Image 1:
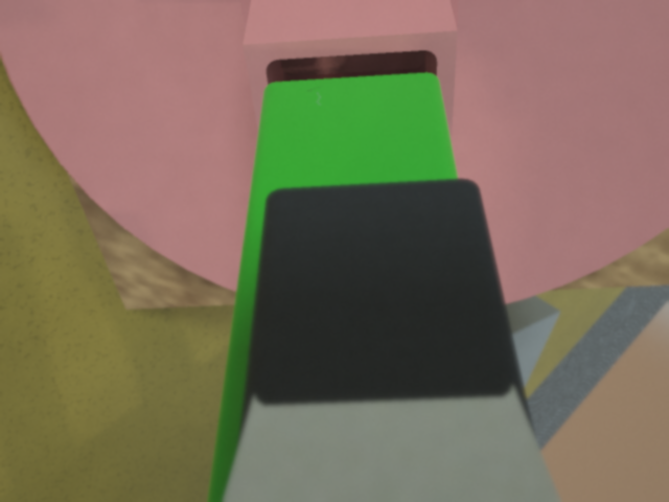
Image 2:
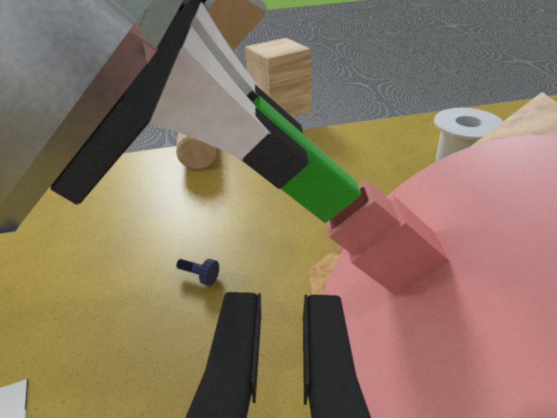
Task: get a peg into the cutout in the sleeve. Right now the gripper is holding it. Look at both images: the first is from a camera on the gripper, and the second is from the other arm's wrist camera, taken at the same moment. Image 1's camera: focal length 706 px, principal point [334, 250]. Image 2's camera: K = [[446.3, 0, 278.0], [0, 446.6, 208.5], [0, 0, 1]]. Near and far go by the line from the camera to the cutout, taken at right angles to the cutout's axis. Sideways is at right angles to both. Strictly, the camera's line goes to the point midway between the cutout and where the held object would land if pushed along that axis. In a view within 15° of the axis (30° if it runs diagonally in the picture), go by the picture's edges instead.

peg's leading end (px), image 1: [353, 118]
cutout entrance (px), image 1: [352, 96]
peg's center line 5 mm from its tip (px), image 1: [353, 147]
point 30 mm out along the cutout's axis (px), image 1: [358, 308]
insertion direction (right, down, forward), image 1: [0.00, -0.70, 0.71]
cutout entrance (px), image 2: [347, 208]
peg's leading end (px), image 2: [340, 202]
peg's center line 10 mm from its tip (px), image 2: [321, 186]
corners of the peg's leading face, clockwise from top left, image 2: [320, 208], [356, 179], [361, 194], [324, 224]
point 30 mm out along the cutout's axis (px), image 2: [290, 160]
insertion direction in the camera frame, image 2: [0.72, 0.54, 0.44]
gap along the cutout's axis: 4.2 mm
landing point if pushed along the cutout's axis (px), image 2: [347, 208]
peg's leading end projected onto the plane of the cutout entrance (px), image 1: [352, 96]
